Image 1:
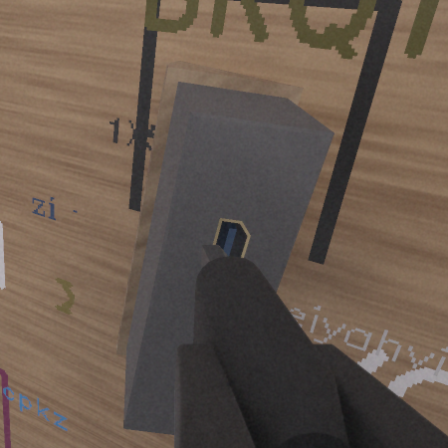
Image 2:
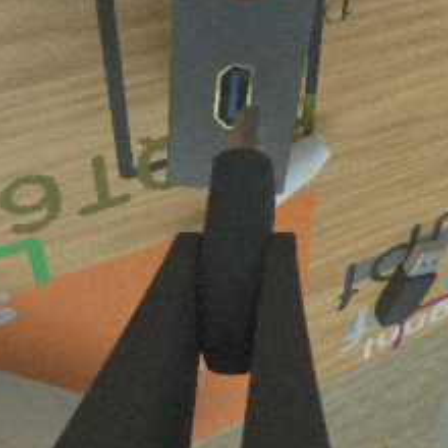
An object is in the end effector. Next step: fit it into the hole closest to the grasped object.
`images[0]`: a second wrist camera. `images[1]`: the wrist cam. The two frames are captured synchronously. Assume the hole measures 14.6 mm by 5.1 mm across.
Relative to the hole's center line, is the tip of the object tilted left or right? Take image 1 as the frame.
Left
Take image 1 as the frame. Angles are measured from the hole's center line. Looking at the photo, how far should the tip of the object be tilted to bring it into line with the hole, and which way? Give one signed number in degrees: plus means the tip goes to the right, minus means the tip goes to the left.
5°
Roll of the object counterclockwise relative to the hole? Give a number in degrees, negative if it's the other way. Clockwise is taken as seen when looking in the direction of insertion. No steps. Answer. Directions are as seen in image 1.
8
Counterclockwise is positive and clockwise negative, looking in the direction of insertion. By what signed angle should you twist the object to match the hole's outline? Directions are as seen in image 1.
-8°
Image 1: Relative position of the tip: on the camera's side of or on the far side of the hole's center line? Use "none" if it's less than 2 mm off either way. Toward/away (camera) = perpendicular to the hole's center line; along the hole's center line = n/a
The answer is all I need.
none
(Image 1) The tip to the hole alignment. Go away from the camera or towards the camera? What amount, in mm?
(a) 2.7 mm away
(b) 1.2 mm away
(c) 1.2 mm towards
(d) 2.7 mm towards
b
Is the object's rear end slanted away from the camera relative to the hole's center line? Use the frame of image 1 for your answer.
No
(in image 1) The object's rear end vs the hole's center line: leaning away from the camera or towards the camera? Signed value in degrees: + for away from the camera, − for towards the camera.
-10
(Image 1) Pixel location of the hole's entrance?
[226, 257]
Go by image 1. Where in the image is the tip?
[213, 284]
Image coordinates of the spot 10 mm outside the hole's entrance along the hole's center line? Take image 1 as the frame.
[238, 293]
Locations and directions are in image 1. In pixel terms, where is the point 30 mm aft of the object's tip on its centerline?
[278, 432]
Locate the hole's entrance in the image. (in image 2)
[233, 97]
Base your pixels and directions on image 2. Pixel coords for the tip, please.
[250, 129]
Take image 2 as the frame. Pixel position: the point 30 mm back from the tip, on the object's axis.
[232, 311]
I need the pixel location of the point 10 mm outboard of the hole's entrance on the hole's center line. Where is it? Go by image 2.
[228, 138]
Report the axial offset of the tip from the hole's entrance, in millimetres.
7.8 mm
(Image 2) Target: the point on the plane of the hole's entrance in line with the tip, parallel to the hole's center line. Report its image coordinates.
[253, 97]
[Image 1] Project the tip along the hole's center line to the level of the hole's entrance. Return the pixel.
[206, 256]
